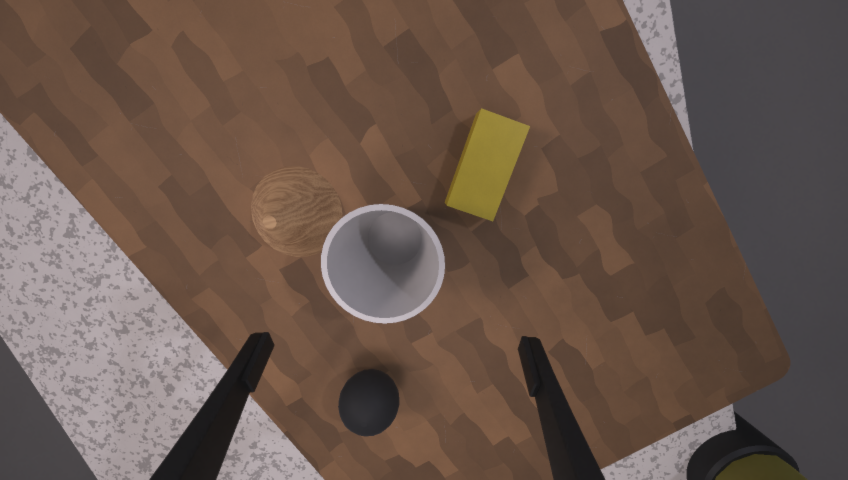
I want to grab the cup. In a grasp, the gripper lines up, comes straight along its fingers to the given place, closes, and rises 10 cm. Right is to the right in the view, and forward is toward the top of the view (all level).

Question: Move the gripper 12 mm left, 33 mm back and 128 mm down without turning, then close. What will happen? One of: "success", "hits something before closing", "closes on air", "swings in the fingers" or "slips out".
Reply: closes on air

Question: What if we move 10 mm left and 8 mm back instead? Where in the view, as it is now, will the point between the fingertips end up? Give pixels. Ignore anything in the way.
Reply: (369, 359)

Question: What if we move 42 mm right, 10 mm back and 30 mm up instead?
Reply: (526, 421)

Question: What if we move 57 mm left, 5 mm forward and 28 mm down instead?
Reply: (279, 299)

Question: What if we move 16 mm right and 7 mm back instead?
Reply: (437, 355)
